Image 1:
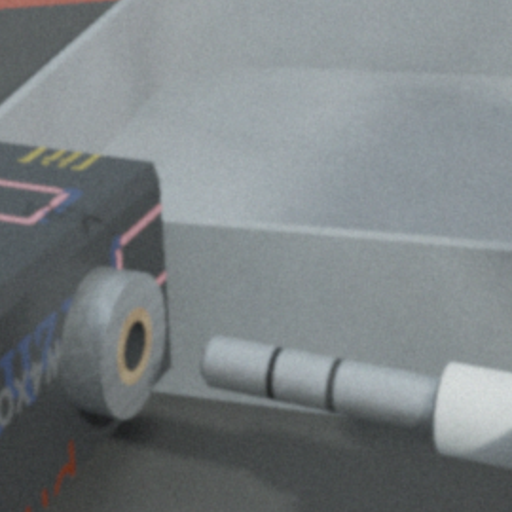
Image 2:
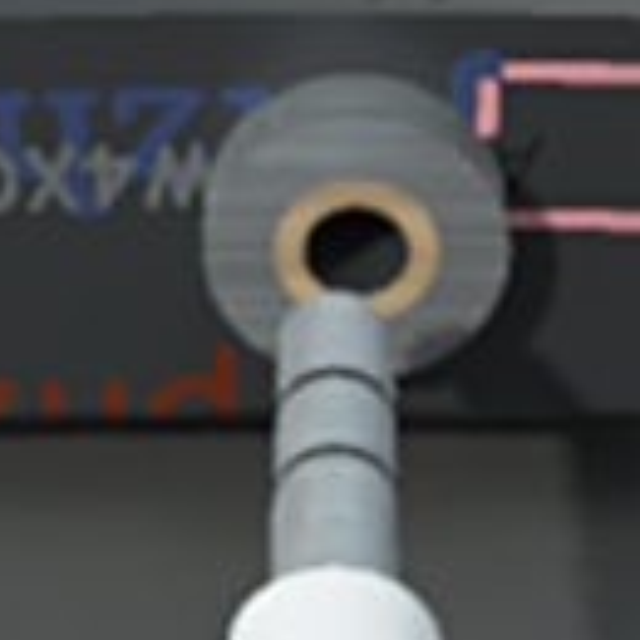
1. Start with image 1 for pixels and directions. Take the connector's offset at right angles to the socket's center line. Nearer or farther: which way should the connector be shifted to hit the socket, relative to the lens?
Farther
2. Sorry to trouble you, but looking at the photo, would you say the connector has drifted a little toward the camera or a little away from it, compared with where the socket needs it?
toward
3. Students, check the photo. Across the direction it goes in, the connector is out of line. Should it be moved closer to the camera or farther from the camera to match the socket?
Farther
